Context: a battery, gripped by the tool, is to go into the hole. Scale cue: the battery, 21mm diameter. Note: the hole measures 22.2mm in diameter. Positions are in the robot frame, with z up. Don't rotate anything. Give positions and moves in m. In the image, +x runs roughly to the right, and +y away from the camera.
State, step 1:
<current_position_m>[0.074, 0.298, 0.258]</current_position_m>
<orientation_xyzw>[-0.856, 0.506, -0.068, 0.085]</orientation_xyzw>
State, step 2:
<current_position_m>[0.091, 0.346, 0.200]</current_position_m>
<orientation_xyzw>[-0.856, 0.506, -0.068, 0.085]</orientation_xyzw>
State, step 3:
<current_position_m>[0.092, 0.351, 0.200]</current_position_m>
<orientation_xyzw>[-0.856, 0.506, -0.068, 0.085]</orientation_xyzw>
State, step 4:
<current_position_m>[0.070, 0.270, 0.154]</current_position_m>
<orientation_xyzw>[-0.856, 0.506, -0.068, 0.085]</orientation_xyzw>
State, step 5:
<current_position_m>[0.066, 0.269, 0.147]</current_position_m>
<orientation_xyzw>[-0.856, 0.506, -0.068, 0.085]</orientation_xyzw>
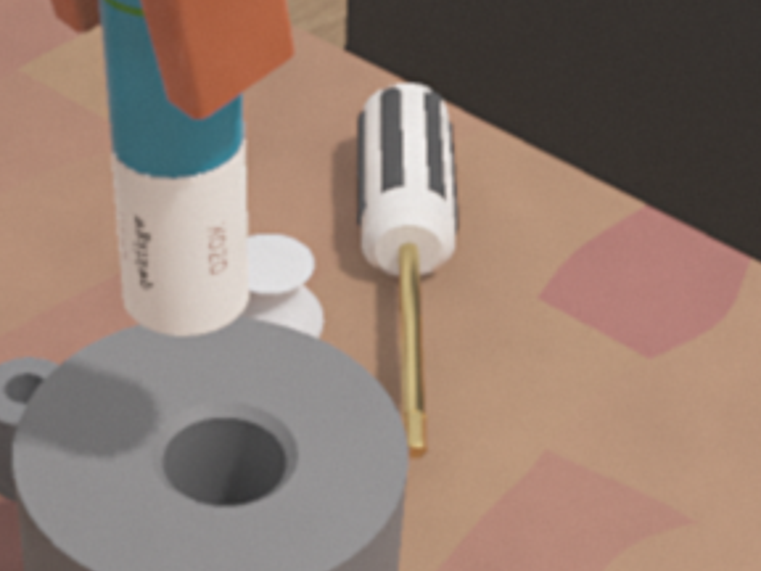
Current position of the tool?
[0.066, 0.269, 0.147]

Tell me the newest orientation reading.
[-0.856, 0.506, -0.068, 0.085]

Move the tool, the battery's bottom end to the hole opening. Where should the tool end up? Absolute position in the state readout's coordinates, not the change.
[0.072, 0.266, 0.111]

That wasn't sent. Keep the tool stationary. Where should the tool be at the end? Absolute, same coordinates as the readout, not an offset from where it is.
[0.066, 0.269, 0.147]
